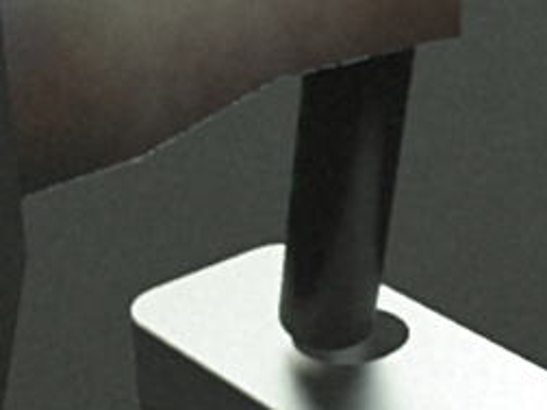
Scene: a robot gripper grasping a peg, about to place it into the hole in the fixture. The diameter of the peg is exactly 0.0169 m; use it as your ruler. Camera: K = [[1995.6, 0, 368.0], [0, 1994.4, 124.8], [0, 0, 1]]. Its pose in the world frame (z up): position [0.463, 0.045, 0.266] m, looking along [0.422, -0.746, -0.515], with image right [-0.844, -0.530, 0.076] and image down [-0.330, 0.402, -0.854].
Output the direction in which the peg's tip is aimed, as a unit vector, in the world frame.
[0.10, -0.11, -0.99]

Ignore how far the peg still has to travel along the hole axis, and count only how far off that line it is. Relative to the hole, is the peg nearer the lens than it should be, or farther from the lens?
Nearer

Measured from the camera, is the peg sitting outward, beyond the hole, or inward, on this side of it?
Inward

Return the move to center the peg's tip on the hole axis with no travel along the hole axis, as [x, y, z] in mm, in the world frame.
[-2.4, -3.6, 0.2]

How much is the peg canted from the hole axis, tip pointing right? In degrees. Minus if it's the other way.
-7

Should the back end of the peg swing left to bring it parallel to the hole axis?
Yes

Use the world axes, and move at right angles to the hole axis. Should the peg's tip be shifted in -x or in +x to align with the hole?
-x

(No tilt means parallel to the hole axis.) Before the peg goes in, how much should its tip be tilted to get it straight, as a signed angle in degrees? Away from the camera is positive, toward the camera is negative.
-16°

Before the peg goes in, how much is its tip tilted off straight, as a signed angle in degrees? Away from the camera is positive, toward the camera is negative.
+16°

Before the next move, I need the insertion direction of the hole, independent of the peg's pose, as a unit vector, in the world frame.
[-0.17, 0.06, -0.98]

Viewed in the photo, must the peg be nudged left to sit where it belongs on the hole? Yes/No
No

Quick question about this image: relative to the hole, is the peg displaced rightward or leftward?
It's displaced leftward.
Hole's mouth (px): (350, 334)
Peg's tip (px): (326, 315)
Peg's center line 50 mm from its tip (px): (355, 86)
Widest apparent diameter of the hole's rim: 120 px
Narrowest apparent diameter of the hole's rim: 59 px
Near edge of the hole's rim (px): (352, 364)
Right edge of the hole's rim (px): (410, 331)
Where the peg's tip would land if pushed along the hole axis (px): (327, 339)
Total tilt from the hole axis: 18°
